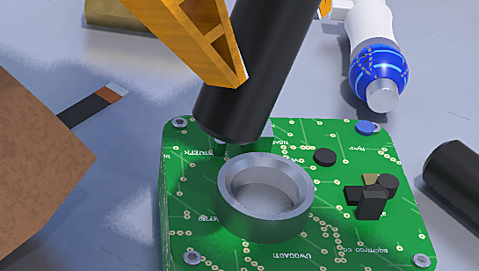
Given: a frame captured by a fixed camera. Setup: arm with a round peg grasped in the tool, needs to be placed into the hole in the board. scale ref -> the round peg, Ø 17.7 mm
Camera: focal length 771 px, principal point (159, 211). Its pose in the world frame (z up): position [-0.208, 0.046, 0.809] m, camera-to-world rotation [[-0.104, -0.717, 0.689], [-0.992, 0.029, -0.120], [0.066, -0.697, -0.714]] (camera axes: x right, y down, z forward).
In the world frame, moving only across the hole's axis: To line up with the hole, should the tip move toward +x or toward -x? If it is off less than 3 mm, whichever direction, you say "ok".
+x
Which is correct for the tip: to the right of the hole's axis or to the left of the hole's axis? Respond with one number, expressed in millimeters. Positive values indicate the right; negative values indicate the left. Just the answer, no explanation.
-13.6
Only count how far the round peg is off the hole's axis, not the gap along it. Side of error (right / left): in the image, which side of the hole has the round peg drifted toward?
Left
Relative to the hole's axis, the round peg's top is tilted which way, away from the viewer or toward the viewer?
away
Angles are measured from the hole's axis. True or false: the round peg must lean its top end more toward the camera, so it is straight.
True
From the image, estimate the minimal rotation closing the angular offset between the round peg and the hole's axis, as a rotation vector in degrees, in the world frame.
[-18, -15, 0]
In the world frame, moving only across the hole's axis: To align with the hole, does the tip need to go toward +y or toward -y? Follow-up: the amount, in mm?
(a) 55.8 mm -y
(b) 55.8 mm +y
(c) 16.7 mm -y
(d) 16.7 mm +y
c
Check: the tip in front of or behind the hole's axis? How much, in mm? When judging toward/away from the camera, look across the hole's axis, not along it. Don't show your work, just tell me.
12.1 mm in front
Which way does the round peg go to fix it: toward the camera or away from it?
Away from the camera, 12.1 mm.
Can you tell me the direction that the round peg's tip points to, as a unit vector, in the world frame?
[-0.25, 0.30, -0.92]
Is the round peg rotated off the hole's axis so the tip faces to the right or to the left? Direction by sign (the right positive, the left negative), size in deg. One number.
-12.3
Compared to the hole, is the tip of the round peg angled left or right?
Left.
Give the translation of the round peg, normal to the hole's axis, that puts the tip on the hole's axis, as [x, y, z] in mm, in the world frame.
[7.3, -16.7, 0.0]
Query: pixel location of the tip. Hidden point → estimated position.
(222, 131)
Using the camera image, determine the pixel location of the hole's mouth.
(266, 184)
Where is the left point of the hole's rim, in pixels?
(232, 178)
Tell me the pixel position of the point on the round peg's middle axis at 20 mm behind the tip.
(254, 55)
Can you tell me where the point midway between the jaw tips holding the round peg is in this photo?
(270, 46)
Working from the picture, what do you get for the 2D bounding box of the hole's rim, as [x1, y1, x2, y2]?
[231, 161, 300, 209]
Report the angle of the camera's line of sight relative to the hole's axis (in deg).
47.6
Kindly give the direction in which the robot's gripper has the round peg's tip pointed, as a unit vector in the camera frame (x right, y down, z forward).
[-0.34, 0.83, 0.45]
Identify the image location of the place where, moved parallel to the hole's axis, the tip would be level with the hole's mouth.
(210, 205)
